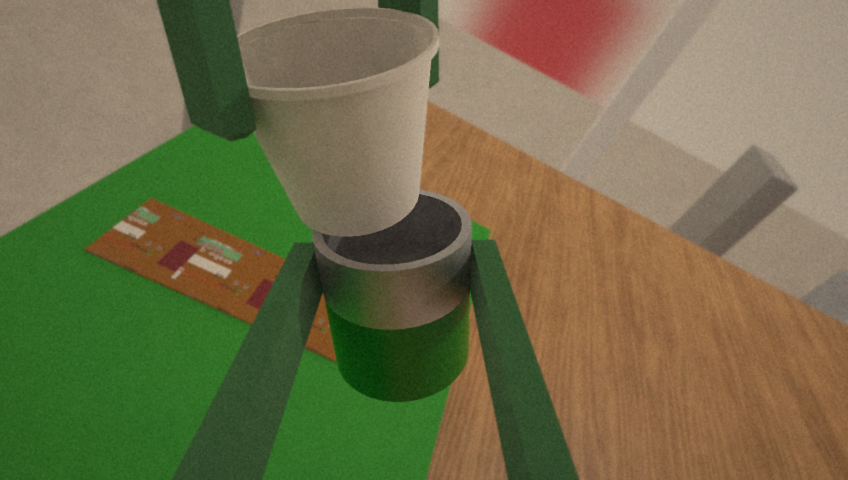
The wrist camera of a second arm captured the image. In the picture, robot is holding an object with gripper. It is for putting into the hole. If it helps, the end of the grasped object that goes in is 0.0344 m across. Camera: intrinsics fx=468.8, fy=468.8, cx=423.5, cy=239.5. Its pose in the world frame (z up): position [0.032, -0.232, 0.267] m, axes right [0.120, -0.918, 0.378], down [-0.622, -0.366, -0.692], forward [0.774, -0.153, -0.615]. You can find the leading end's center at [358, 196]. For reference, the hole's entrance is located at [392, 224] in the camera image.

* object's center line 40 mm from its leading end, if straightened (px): [339, 44]
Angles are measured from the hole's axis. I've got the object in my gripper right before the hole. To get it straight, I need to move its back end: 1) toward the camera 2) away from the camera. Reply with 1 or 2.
2
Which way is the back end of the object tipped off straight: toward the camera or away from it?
The back end is tipped toward the camera.
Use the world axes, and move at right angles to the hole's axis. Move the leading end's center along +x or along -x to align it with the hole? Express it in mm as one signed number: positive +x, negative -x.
-10
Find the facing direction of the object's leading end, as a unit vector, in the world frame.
[0.06, -0.44, -0.90]
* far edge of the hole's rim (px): [387, 193]
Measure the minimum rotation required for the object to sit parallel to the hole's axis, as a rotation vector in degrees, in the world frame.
[1, 8, -4]
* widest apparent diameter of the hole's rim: 139 px
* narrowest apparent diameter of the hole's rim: 71 px
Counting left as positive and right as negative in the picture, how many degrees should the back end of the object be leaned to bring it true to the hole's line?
-3°
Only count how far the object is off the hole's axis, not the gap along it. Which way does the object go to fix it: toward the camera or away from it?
Toward the camera, 12 mm.
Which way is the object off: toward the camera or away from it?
Away from the camera, 12 mm.
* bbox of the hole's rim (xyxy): [322, 192, 461, 264]
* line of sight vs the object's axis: 55 degrees
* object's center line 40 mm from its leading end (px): [328, 52]
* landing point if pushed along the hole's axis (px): [359, 205]
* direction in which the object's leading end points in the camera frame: [0.07, 0.74, 0.67]
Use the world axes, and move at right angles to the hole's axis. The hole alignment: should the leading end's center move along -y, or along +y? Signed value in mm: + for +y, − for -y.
-10
